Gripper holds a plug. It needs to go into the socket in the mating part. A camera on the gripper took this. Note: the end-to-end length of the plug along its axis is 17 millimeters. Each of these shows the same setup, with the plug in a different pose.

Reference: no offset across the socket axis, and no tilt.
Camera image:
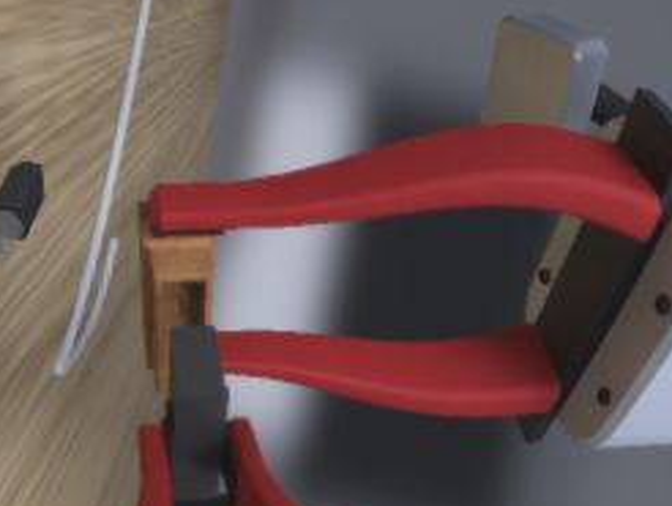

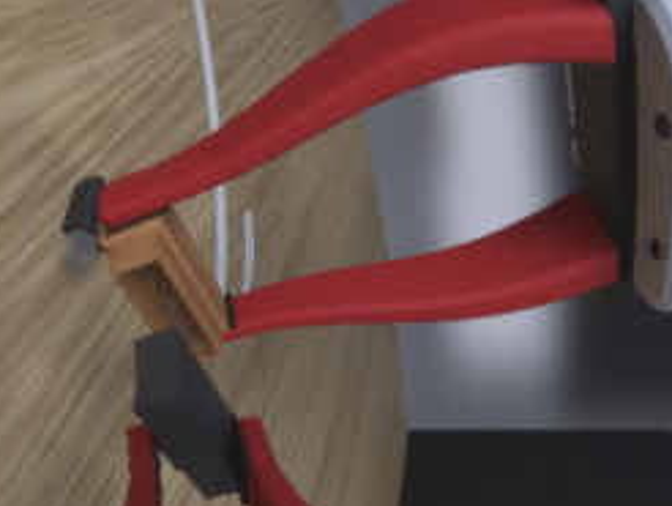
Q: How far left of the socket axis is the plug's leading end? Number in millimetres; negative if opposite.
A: -2
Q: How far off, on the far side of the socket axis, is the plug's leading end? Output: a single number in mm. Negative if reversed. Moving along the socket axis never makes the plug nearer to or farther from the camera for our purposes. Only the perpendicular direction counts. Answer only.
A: -2
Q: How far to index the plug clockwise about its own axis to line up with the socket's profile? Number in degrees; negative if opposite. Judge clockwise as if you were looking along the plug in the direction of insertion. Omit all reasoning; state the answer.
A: 0
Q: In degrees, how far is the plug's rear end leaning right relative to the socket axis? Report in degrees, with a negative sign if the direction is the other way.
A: -2

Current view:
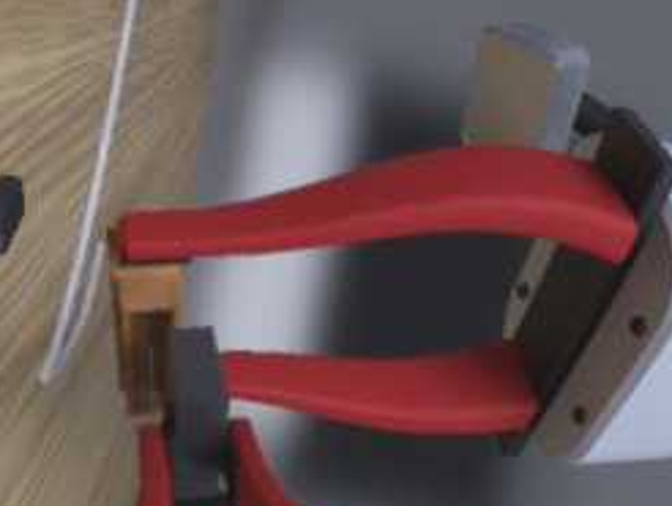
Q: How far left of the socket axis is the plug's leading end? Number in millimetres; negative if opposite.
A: -7
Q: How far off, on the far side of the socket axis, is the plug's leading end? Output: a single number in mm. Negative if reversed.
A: -5
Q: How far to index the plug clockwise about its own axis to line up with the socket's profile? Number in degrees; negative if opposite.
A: 0
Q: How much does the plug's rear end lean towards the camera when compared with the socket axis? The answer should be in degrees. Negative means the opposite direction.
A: -2
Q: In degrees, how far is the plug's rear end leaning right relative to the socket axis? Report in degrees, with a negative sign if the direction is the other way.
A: 1

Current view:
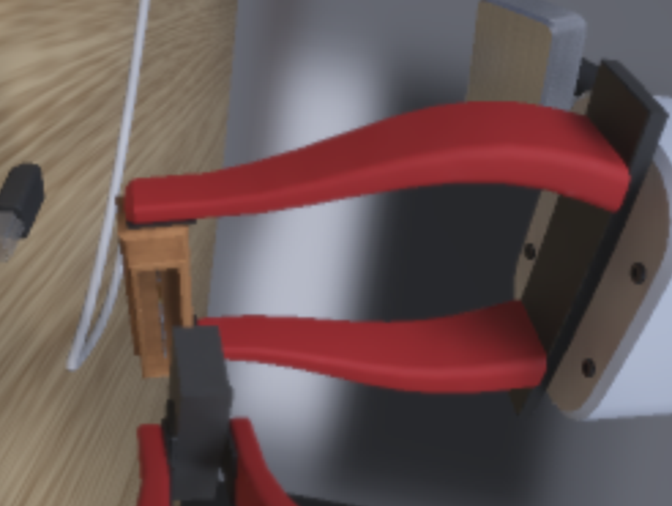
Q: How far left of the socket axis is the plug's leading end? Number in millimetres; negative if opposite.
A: -4
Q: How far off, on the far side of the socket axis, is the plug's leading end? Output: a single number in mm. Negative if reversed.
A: -3
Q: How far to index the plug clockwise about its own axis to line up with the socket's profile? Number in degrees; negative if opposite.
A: -6
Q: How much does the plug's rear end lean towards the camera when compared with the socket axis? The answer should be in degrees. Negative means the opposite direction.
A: 0
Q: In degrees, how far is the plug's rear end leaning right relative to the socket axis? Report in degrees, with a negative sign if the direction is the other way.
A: 0

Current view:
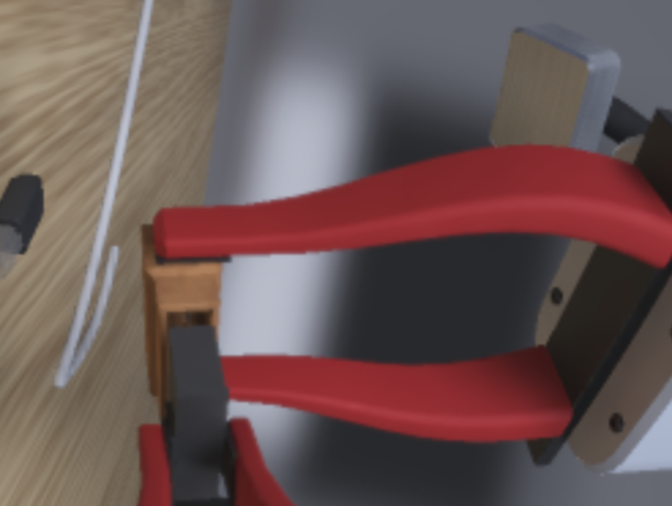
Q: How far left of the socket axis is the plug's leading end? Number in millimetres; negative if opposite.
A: 0
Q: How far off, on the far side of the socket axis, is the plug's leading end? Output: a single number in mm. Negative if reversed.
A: 0
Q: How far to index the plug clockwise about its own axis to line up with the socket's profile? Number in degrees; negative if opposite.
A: 0
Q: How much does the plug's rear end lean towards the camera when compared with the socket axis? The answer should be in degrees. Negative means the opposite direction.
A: 0
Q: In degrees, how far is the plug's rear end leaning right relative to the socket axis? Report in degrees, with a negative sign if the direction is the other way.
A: 0

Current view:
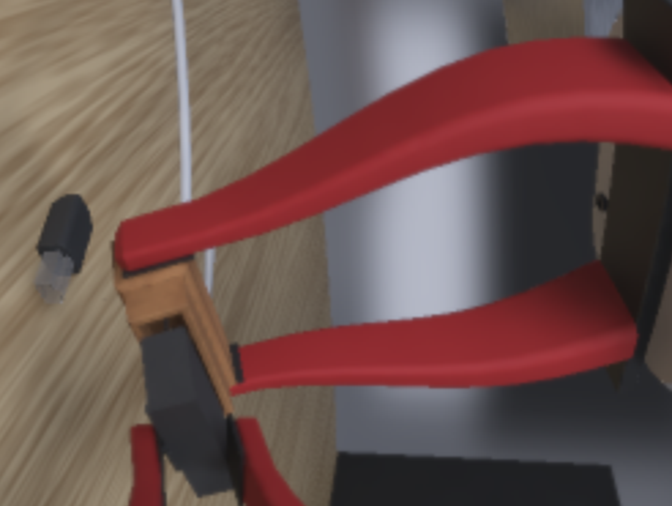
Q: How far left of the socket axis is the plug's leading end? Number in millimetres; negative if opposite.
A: 0
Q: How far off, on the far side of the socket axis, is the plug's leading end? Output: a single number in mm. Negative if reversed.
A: 0
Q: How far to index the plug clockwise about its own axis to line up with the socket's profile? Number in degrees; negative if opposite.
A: 0
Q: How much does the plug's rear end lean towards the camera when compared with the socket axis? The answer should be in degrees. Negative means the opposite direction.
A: -3
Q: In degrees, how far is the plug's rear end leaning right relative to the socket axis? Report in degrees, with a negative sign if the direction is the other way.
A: 0

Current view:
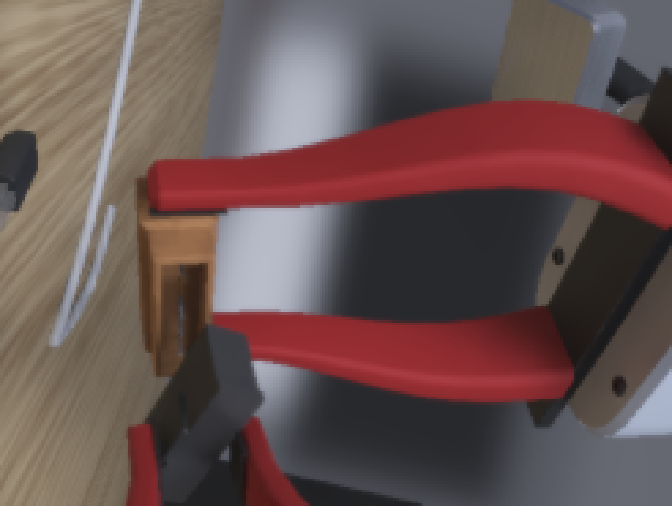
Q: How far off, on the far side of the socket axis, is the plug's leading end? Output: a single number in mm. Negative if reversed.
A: 8
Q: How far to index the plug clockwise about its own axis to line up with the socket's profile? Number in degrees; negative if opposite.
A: -24
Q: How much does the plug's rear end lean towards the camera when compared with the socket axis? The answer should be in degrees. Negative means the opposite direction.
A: 5
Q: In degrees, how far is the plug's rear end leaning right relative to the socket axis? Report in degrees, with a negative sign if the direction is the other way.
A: 1

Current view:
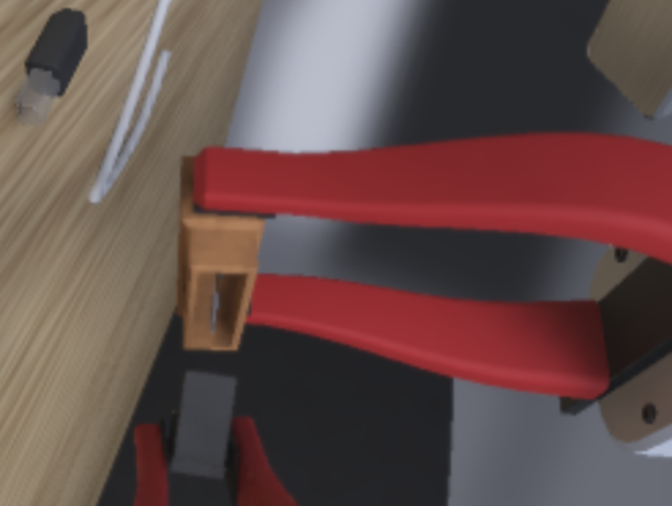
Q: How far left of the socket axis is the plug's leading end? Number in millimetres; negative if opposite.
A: 2
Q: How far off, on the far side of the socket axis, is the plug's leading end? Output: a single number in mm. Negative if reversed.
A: 1
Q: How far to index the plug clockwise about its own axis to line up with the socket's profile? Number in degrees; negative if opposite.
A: 0
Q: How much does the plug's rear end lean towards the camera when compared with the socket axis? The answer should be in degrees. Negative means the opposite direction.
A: -19
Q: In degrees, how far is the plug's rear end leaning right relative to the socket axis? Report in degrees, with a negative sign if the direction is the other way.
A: -8
